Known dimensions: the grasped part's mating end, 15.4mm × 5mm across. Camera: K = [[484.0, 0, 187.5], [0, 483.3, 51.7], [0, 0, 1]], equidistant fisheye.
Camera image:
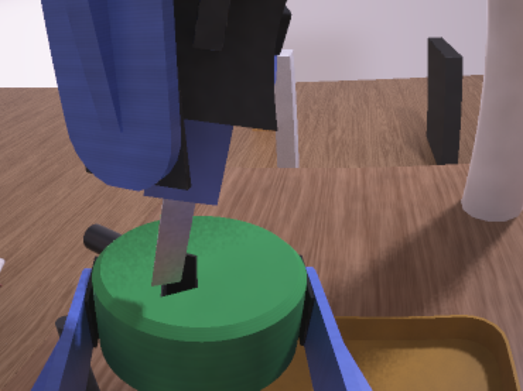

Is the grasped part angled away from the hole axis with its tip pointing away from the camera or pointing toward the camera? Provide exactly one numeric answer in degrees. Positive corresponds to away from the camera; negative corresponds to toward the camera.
8

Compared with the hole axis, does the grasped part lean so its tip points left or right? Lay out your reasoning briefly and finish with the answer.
Tip at [168, 261]
30 mm back along its center line: [191, 116]
If it were straight, that would be at [165, 106]
The difference has a component of 25.6 px right
At about 6.33 px/mm, that's 25.6 / 6.33 = 4.0 mm
Its rear end leans asin(4.0 / 30) = 8° that way, so its tip points left
Final answer: Left

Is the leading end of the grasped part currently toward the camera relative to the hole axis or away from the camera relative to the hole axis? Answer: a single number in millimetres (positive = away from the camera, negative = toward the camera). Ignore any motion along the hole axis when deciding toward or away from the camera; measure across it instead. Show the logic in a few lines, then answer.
Tip at [168, 261], hole at [179, 270]
Gap along the axis ≈ 11.6 mm
Pushed straight in, it lands at [169, 308]
Its miss has a component of 37.3 px toward the camera
Scale that way ≈ 2.86 px/mm
Offset = 37.3 / 2.86 = 13.0 mm
Final answer: -13.0
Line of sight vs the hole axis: 54°
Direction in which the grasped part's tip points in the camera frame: [-0.14, 0.95, 0.29]
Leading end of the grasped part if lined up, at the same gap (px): [179, 226]
